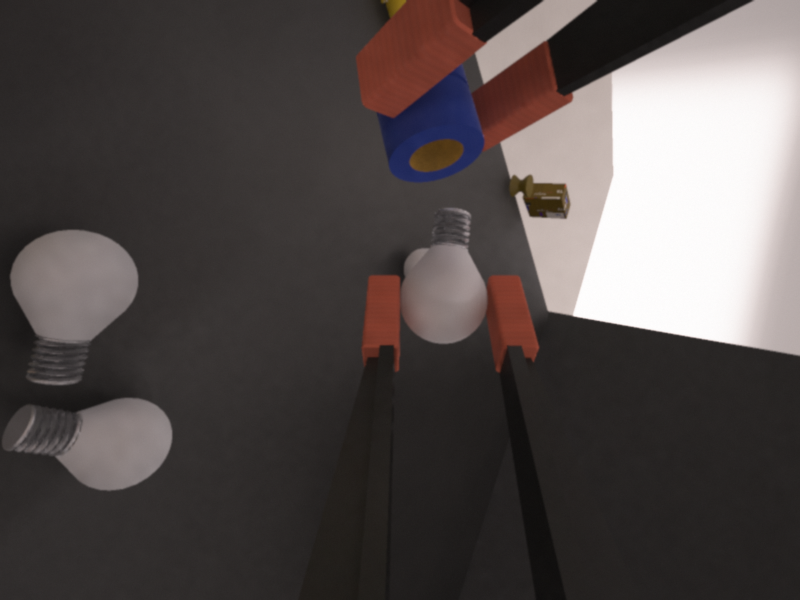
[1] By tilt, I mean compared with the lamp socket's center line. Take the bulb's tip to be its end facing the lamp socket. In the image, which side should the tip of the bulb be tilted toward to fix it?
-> Left
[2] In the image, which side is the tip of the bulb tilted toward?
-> Right
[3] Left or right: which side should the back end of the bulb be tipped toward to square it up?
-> Right
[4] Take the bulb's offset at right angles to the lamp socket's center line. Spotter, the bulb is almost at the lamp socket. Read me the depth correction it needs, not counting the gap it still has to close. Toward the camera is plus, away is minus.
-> +33.2 mm
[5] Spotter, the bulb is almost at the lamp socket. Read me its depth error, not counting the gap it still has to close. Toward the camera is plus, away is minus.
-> -33.2 mm
